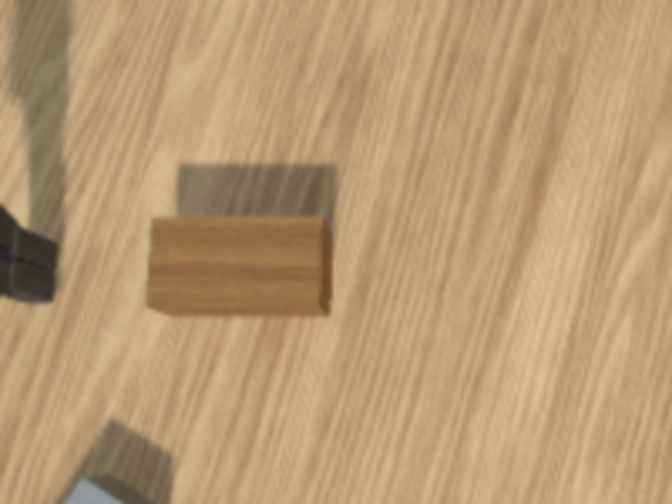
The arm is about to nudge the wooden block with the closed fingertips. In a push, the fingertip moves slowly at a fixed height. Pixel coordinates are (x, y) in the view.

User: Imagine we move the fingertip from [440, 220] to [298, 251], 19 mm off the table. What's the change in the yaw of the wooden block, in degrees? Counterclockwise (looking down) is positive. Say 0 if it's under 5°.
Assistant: 0
